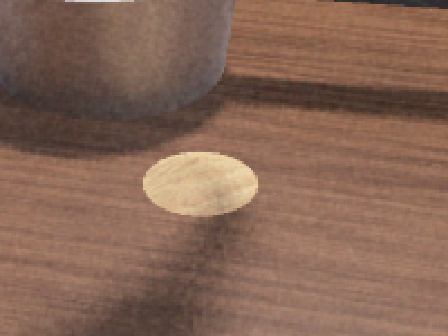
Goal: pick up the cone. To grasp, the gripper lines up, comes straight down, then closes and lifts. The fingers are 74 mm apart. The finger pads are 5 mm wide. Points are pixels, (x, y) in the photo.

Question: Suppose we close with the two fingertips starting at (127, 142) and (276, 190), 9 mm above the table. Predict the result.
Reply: It slips out of the fingers as they lift.
